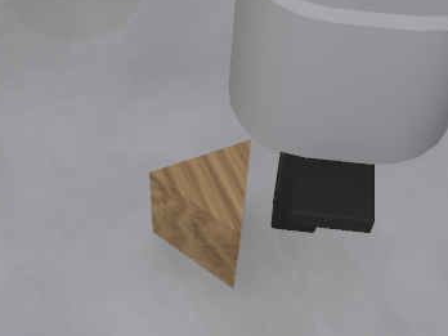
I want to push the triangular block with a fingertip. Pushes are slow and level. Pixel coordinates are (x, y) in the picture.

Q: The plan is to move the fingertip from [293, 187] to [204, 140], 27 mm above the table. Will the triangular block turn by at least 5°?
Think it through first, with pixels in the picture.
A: In the picture, it goes mostly left.
The center of mass is at [211, 212]. Projected to the push's height, it's at [212, 201].
The push's line passes above the center of mass.
Pushing left, above the center of mass, turns it counterclockwise.
Answer: Yes.
